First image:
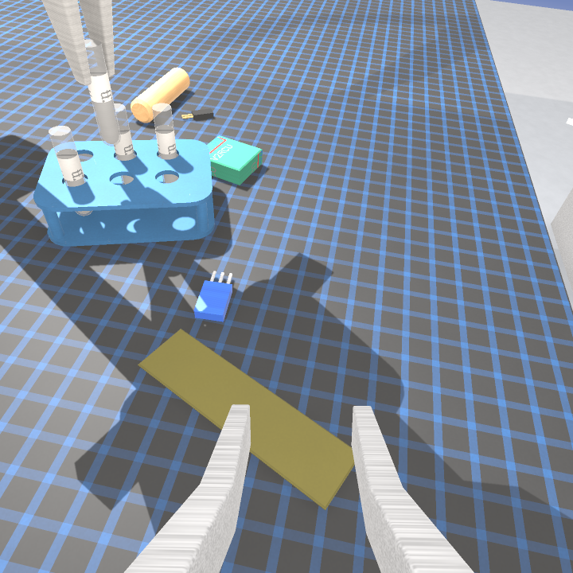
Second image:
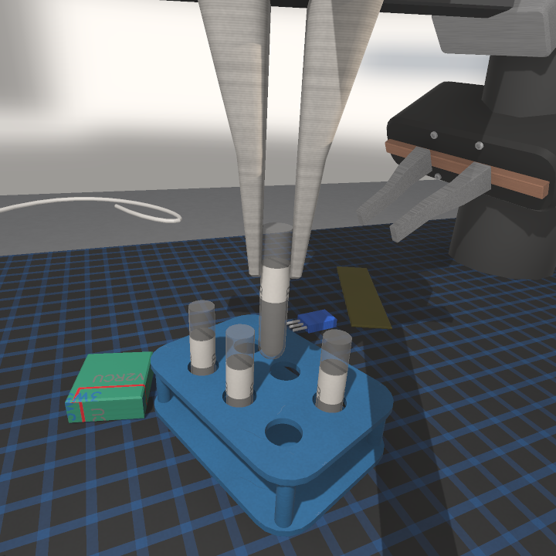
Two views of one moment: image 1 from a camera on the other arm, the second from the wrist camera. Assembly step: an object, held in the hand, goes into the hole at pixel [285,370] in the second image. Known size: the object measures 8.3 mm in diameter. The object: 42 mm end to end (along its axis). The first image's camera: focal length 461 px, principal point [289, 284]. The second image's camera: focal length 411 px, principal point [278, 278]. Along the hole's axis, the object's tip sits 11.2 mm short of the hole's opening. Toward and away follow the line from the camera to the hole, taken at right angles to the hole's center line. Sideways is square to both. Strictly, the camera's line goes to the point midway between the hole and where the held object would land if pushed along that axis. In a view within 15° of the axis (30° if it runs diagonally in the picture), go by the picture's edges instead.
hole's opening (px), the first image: [121, 178]
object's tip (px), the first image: [112, 144]
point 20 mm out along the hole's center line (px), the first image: [112, 137]
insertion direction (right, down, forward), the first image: [-0.07, 0.69, 0.72]
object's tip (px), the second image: [271, 356]
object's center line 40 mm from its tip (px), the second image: [277, 234]
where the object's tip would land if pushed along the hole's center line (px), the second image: [269, 385]
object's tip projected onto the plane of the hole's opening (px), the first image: [117, 166]
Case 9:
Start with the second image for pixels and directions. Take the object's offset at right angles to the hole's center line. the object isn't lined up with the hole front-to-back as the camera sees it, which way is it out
forward, toward the camera
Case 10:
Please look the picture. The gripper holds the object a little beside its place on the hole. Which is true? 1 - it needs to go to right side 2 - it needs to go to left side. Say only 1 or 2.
1
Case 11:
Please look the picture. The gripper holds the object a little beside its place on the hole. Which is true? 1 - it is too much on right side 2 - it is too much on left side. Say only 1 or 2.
2
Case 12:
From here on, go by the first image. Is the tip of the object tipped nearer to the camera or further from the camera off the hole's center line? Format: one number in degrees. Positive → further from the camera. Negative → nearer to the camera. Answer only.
0.0
